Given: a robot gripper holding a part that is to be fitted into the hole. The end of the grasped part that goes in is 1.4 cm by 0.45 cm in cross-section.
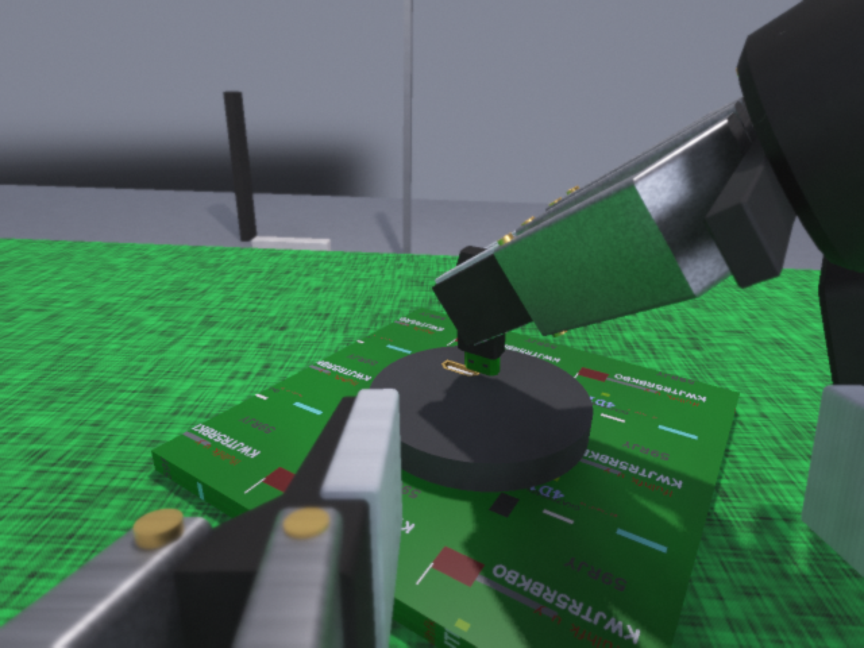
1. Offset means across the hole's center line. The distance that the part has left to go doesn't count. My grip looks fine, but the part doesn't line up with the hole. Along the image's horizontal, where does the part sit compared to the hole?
To the right of it.

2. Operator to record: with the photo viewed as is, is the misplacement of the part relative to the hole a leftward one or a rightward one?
Rightward

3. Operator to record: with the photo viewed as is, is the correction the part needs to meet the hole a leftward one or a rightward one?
Leftward

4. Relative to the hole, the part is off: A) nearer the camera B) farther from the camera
A

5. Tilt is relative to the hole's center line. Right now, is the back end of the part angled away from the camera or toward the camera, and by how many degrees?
Toward the camera, 6.5 degrees

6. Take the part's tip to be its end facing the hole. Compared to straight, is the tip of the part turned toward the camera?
No

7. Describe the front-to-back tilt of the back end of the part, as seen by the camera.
Leaning toward the camera

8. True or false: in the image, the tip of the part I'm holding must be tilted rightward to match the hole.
False
